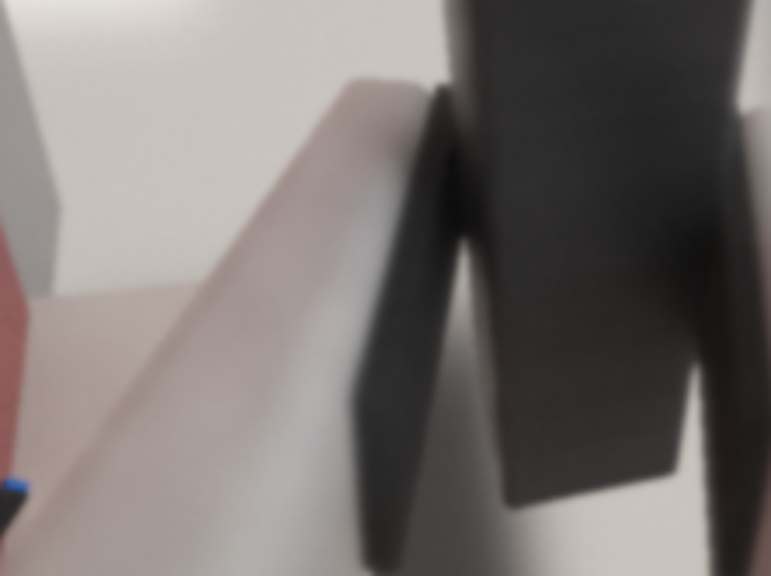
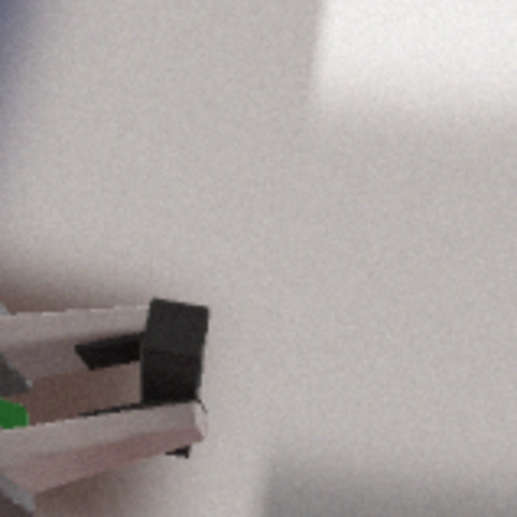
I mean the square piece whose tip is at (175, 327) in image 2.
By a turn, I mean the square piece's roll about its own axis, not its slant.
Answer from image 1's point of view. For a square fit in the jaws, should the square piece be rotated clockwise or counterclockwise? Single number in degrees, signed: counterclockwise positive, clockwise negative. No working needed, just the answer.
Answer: -16
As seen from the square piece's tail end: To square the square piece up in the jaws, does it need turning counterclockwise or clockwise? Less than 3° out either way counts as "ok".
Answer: Clockwise
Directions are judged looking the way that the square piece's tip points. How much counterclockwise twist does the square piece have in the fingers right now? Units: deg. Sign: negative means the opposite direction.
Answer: 16
